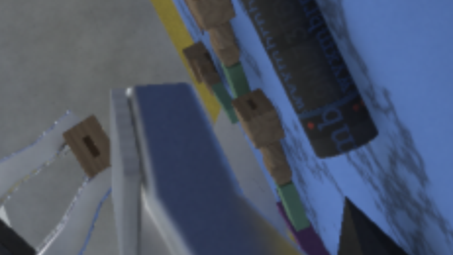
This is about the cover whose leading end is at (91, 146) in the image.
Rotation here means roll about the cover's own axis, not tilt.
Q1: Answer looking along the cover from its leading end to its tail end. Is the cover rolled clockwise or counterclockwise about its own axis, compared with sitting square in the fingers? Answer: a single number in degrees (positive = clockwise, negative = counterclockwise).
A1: 16.6

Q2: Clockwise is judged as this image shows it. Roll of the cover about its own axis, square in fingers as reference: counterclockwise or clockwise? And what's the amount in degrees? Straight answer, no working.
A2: Clockwise, 16.6°

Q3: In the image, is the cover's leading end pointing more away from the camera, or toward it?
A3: Toward
